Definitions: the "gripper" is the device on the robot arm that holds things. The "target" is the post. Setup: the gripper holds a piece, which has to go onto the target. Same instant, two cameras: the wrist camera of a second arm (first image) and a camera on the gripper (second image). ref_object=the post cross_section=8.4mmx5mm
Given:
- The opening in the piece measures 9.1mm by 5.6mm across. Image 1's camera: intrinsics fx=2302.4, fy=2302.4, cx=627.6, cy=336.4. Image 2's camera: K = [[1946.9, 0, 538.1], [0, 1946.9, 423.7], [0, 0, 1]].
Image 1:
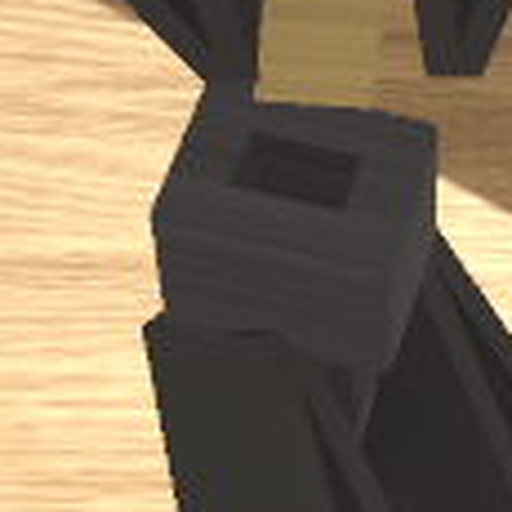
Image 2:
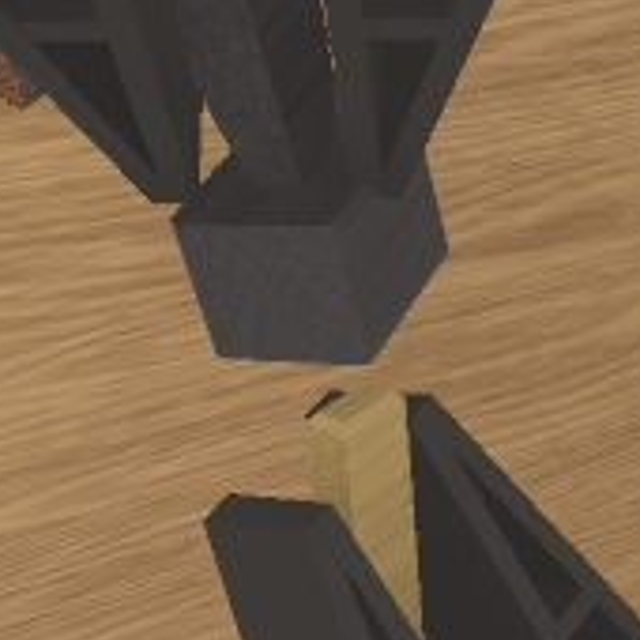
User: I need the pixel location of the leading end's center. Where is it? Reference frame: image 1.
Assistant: (296,170)
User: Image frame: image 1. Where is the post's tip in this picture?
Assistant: (310,90)
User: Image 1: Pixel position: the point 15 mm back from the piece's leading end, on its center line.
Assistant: (302,281)
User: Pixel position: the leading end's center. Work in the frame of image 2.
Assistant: (335,303)
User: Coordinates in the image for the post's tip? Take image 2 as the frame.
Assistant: (354,401)
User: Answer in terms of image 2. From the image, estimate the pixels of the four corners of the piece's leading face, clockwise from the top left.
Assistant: (304,244), (453,248), (371,368), (212,360)
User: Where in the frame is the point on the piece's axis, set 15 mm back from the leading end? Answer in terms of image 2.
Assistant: (292,156)
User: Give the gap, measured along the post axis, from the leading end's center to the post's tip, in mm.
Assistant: 10.0
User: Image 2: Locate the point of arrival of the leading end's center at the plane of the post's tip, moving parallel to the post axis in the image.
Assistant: (344,395)
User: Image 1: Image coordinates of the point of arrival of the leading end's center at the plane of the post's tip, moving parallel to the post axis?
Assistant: (308,77)
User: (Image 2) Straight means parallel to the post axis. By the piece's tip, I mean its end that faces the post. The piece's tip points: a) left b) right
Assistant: b
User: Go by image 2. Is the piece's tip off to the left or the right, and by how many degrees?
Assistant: The right, 9°
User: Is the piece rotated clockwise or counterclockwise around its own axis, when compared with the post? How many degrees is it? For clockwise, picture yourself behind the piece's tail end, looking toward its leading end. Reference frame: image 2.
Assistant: 17° counterclockwise
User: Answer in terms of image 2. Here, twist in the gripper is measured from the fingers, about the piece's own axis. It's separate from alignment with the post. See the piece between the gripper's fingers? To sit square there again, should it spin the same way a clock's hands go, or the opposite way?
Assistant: It should spin the opposite way to a clock's hands, by 22°.
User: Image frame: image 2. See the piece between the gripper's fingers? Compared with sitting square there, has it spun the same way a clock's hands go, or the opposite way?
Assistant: It has spun the same way as a clock's hands, by 22°.
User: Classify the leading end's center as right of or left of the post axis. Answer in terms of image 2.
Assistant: left
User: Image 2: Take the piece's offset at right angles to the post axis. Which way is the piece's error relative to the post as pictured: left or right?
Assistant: Left
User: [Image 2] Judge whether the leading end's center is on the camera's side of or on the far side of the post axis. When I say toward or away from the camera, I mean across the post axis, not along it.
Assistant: far side
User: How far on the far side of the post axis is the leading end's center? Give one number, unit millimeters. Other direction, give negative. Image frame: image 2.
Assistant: +1.1
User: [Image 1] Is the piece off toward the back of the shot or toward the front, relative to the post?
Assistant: Toward the back
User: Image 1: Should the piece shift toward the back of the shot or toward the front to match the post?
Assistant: Toward the front
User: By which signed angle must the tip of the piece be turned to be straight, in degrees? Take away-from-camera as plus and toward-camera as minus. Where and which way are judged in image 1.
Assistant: +7°
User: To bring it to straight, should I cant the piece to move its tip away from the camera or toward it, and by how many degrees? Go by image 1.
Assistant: Tip away from the camera, 7°
